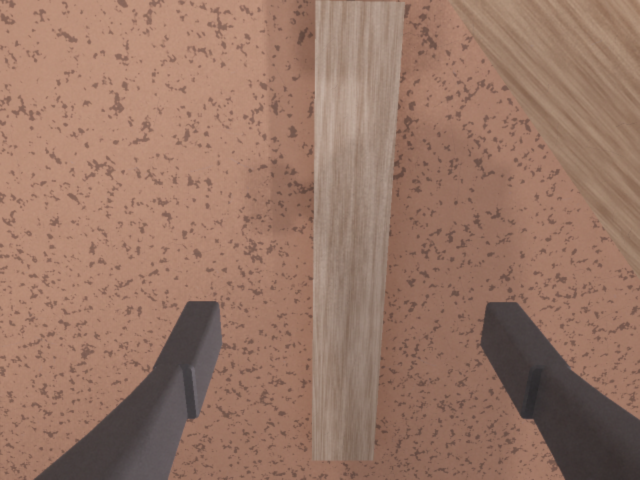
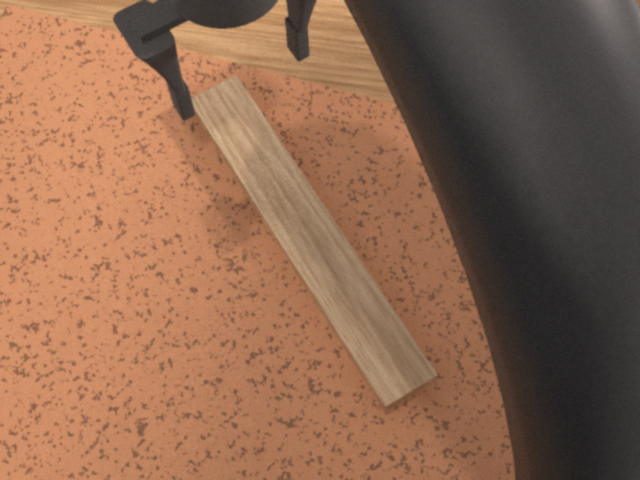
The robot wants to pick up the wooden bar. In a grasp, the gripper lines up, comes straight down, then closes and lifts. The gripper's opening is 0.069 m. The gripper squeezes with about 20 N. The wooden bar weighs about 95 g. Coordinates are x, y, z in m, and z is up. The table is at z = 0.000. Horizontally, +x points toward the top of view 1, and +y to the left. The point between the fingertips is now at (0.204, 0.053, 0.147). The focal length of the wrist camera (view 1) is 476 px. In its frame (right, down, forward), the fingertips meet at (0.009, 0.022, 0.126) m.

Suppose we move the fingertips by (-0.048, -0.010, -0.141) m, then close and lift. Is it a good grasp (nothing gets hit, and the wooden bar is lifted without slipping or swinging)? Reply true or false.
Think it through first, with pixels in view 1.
Open fingertips: (289, 267) and (409, 268)
Their height above the table: 0.006 m
Way in: clear.
The fingers overlap it by 0.008 m from their tips.
Width at the pads: 0.040 m
Once gripped, the pads press on it head-on.
Weight: about 95 g
Center of mass: (349, 268), 0.002 m horizontally from the middle of where it's gripped
The pads can hold that.
Answer: true
